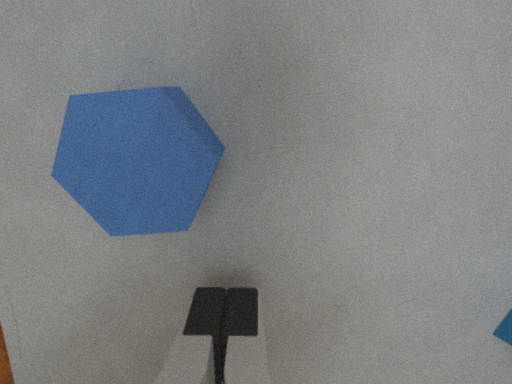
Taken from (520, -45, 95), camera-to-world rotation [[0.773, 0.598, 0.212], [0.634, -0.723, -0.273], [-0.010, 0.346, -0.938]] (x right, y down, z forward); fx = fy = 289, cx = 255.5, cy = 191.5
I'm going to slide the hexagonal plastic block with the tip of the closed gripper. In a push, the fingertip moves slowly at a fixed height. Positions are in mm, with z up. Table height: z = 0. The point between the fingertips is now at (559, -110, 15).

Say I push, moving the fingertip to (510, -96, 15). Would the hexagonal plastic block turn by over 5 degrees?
Yes.

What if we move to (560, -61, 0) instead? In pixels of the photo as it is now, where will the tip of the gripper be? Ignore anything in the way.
(317, 200)

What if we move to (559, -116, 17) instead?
(215, 329)

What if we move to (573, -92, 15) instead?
(291, 302)

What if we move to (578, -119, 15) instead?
(251, 354)
